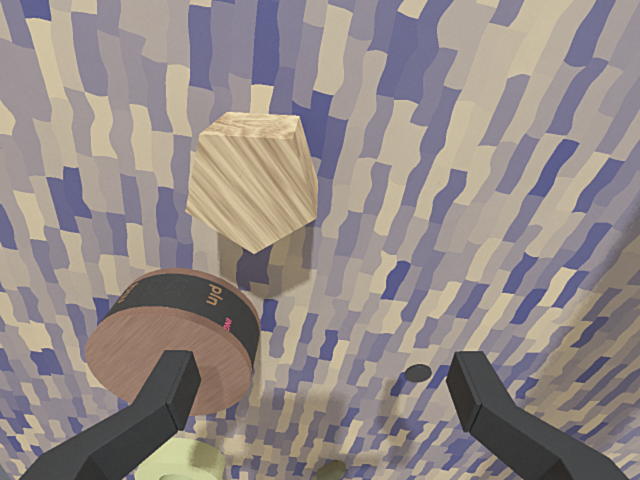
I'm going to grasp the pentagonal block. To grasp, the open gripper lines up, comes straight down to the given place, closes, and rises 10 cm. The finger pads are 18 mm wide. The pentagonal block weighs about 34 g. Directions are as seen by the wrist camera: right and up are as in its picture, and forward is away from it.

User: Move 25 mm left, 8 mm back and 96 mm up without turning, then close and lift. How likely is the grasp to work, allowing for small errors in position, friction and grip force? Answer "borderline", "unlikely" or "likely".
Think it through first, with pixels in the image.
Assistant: Open fingertips: (121, 118) and (390, 117)
Their height above the table: 16 mm
Way in: clear.
The fingers overlap it by 20 mm from their tips.
Width at the pads: 34 mm
Once gripped, the pads press on it about 20° from head-on.
Weight: about 34 g
Center of mass: (258, 176), 19 mm horizontally from the middle of where it's gripped
The pads can hold that.
Answer: likely

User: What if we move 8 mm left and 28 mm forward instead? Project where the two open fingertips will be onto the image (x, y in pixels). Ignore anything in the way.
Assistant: (202, 343) and (409, 343)
